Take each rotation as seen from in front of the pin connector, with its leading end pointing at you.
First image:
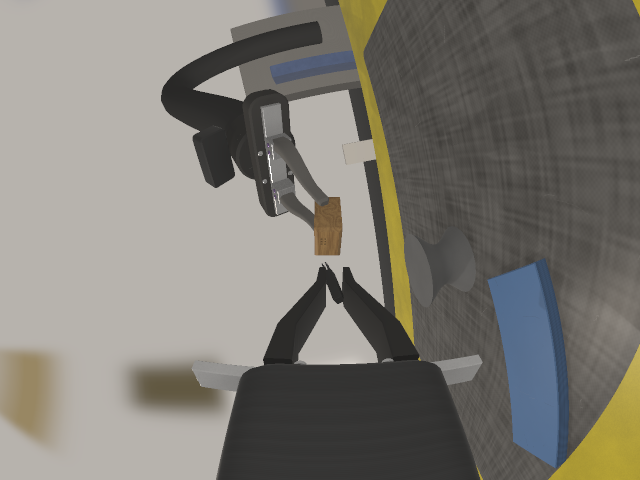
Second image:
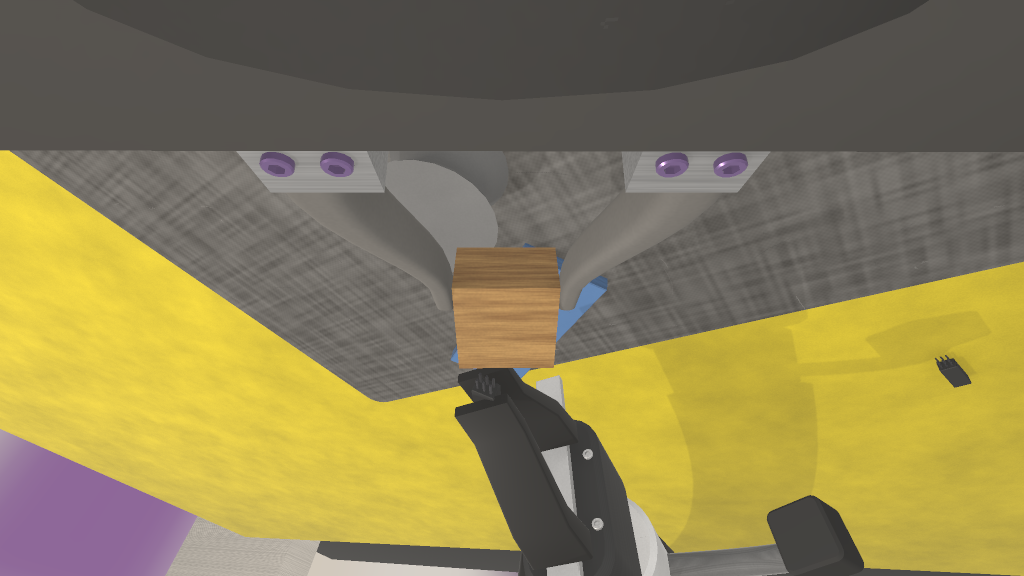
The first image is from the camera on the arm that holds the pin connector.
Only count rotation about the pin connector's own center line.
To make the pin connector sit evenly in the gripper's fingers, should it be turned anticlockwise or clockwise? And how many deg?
Anticlockwise, 23.9°
